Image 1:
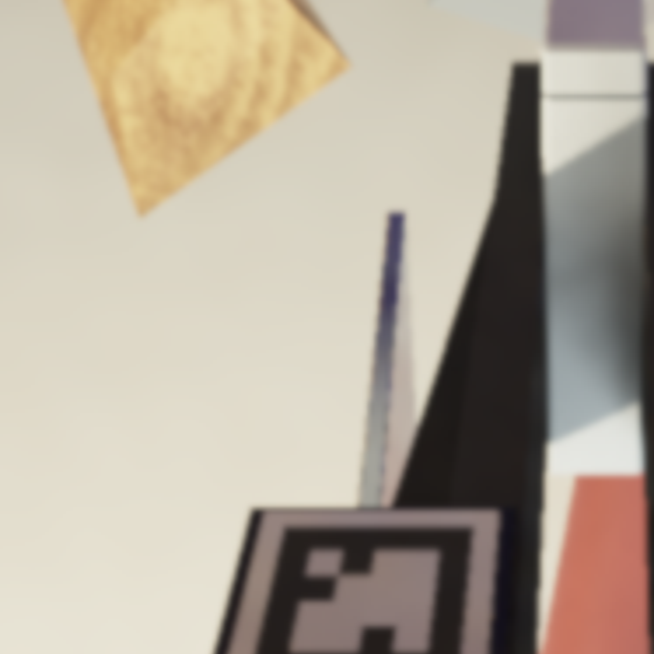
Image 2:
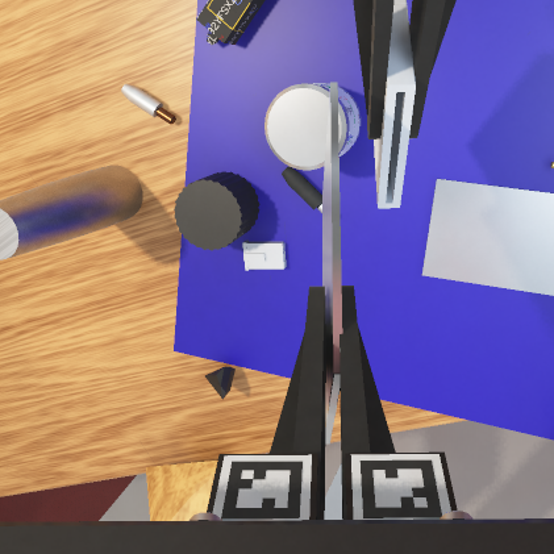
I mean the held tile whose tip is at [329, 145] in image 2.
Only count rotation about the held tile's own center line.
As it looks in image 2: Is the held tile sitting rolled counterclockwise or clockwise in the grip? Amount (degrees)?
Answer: Clockwise, 4 degrees
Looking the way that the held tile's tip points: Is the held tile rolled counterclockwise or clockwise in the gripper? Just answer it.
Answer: Clockwise
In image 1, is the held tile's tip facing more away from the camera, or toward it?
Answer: Toward
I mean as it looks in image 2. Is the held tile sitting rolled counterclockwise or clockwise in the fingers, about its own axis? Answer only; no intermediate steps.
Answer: Clockwise
